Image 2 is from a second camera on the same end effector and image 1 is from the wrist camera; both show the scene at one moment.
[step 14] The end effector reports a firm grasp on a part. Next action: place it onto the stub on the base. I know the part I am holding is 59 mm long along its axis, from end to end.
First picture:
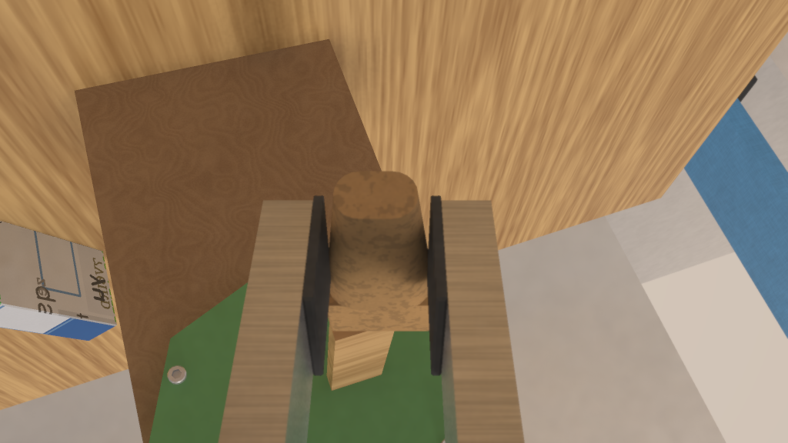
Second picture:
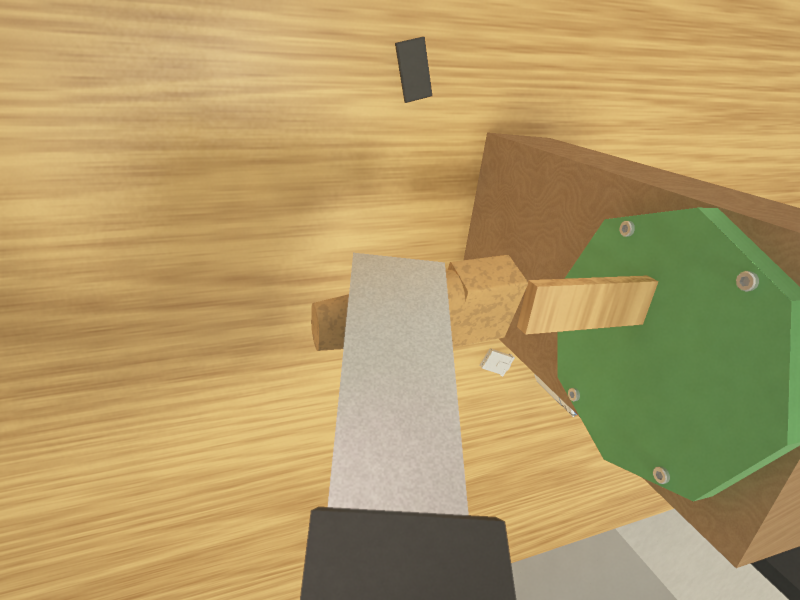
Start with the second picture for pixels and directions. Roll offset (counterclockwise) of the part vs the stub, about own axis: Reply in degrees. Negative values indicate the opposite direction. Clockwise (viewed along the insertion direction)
-19

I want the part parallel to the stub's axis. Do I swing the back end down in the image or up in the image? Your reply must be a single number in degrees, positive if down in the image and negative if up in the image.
-5

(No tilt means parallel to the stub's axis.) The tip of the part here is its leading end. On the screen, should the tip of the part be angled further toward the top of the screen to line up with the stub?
No

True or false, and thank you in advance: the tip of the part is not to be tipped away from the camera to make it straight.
False

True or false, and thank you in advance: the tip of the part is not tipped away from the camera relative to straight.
True

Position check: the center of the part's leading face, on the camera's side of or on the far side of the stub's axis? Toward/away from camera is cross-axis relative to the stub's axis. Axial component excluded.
Camera's side

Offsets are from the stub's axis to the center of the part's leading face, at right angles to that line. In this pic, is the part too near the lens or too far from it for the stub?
Too near

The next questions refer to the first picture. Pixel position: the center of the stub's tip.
(363, 322)

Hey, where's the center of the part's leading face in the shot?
(381, 306)

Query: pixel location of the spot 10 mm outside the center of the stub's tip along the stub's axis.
(365, 308)

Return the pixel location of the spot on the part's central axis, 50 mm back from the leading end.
(376, 217)

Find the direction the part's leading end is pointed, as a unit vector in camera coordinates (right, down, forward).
[0.00, 0.43, 0.90]

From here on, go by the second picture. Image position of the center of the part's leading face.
(506, 297)

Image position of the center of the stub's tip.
(526, 307)

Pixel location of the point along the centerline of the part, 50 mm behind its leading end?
(348, 322)

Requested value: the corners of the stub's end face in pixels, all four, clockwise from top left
(528, 280), (537, 286), (525, 334), (516, 326)

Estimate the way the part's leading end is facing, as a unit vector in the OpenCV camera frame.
[0.94, -0.14, 0.32]

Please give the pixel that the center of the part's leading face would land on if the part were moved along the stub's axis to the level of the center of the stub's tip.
(530, 296)

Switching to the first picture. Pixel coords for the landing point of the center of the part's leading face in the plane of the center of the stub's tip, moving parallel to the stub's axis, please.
(378, 318)
